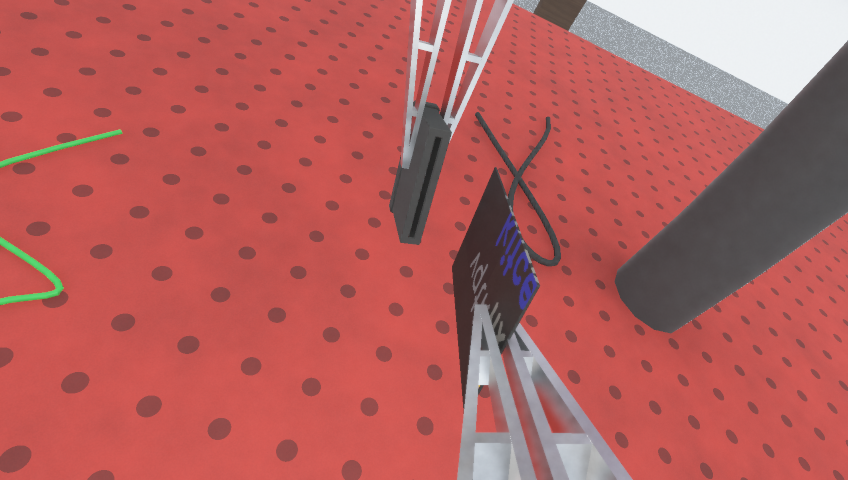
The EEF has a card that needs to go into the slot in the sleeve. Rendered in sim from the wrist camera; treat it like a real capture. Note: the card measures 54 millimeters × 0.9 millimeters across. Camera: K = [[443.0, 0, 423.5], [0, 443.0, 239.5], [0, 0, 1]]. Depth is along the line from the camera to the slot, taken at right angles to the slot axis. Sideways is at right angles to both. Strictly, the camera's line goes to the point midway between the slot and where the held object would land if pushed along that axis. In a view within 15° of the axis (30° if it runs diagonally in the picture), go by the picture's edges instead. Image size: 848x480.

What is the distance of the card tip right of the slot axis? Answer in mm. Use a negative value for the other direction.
15.2
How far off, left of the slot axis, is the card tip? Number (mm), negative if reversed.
-15.2
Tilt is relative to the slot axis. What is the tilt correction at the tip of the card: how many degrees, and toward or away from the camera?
7° toward the camera
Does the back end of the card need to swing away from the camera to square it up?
Yes
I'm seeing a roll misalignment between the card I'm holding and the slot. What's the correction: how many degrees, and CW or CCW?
4° CCW
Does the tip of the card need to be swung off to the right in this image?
No.
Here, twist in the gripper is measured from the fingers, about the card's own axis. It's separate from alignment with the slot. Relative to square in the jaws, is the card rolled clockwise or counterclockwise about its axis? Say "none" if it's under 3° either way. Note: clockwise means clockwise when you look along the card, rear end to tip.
Clockwise
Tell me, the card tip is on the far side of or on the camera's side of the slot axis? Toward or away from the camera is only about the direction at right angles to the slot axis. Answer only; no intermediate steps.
Far side
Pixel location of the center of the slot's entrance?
(424, 191)
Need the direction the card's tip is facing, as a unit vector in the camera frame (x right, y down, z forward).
[0.01, -0.50, 0.86]
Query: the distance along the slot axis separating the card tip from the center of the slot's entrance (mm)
28.2
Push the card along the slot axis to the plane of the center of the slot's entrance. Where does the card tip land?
(458, 192)
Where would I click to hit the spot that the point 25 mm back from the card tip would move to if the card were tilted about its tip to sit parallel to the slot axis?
(488, 250)
